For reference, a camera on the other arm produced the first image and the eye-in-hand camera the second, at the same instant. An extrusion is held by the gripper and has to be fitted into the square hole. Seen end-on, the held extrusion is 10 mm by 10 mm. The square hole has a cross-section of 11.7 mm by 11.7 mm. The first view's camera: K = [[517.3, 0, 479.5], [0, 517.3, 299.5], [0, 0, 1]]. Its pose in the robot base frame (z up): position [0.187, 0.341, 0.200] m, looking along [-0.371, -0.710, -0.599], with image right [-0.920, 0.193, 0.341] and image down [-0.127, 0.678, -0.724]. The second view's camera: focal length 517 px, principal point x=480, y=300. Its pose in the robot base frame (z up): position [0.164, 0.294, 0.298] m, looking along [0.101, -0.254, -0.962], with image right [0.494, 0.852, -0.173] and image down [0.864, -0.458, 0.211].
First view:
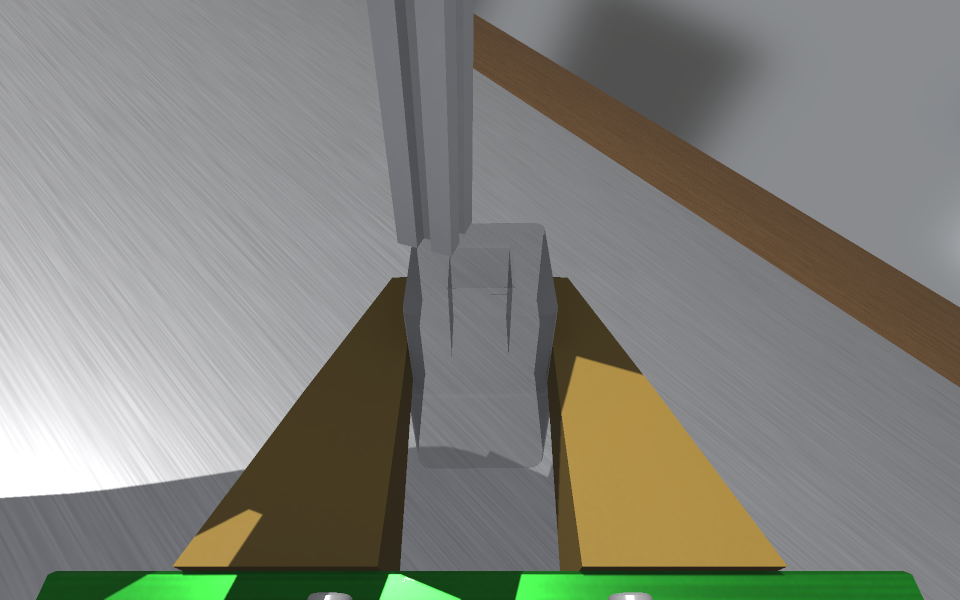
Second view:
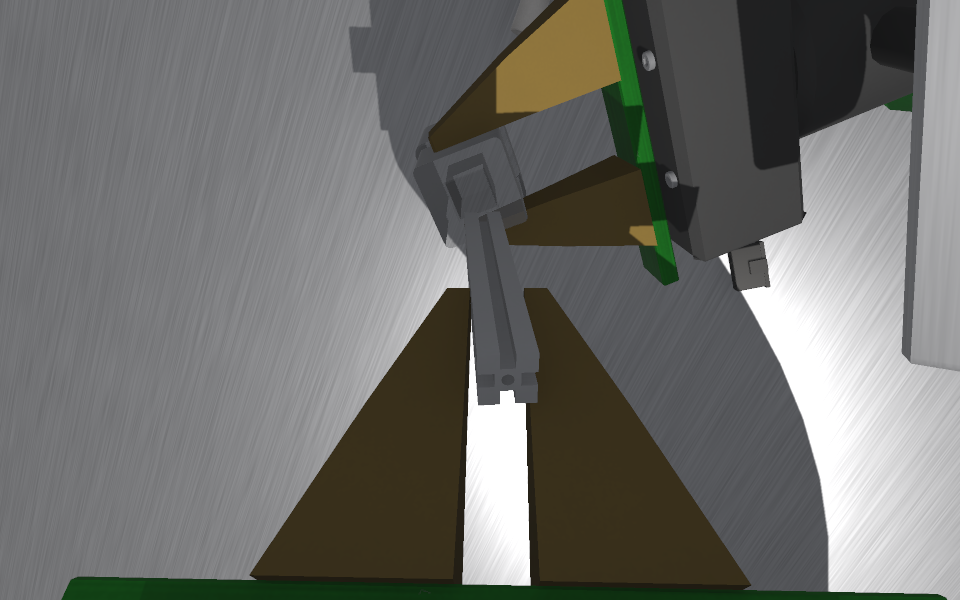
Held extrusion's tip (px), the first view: x=435, y=232
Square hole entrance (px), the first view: x=479, y=264
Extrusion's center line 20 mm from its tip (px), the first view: x=429, y=127
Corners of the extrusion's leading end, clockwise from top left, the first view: x=421, y=210, x=471, y=222, x=451, y=256, x=397, y=243
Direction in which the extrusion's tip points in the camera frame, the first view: [-0.02, 0.68, 0.73]
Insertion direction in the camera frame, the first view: [0.00, 0.72, 0.69]
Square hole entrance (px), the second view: x=471, y=195
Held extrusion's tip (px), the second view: x=482, y=228
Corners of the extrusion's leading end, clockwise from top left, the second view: x=464, y=212, x=499, y=211, x=499, y=244, x=465, y=245
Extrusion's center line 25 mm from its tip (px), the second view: x=488, y=264
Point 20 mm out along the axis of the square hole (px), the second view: x=471, y=220
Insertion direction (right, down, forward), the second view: [-0.01, -0.50, 0.87]
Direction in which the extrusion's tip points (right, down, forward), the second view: [-0.05, -0.47, 0.88]
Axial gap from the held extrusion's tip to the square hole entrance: 7.8 mm
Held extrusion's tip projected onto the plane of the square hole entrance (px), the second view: x=482, y=219
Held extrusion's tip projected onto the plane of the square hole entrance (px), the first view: x=438, y=265
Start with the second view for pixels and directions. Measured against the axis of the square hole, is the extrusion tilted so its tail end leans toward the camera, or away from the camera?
Toward
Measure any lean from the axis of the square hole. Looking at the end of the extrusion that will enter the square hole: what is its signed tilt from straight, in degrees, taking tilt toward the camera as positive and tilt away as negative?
-2°
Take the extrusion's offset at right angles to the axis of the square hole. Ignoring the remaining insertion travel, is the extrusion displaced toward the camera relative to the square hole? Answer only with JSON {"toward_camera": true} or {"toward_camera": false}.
{"toward_camera": false}
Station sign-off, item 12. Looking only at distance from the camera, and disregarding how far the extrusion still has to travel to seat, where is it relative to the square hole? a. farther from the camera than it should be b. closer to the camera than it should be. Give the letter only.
a
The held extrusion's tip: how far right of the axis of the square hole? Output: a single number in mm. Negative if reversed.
3.0
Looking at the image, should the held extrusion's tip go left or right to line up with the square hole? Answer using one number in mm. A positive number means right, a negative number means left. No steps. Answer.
-3.0
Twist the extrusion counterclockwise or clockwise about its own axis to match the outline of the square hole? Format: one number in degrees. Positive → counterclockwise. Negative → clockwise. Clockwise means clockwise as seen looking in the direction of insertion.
20
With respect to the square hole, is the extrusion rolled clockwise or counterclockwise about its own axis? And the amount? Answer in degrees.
Clockwise, 20°
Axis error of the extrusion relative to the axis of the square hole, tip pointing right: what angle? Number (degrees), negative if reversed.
-3
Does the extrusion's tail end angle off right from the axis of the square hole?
Yes
